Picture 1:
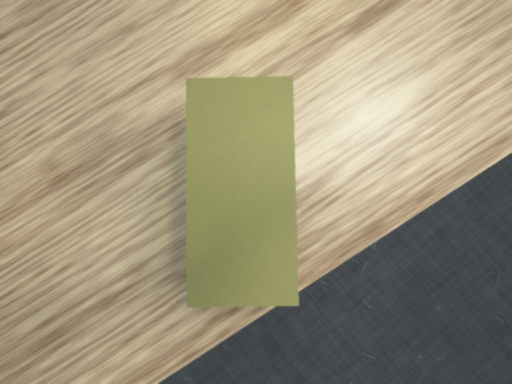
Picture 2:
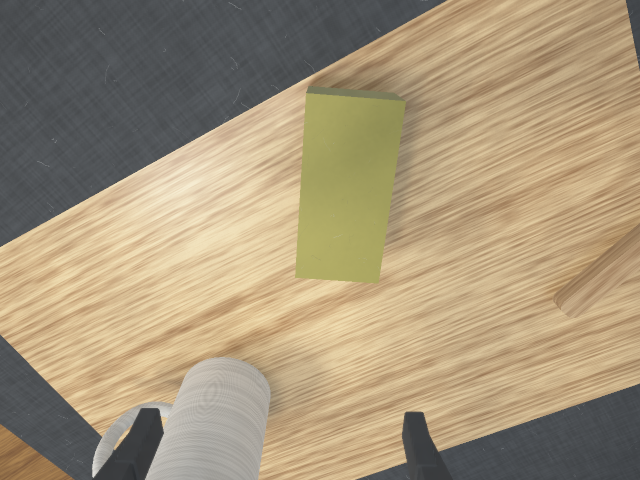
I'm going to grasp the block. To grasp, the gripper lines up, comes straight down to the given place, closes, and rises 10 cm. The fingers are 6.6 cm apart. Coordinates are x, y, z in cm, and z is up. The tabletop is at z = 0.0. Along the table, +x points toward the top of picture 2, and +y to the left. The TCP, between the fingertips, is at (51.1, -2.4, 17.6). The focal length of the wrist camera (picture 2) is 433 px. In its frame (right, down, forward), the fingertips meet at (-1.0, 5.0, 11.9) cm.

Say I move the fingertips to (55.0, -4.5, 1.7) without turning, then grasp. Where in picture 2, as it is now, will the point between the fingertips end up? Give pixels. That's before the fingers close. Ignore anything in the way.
(340, 150)

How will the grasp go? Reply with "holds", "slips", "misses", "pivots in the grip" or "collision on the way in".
holds
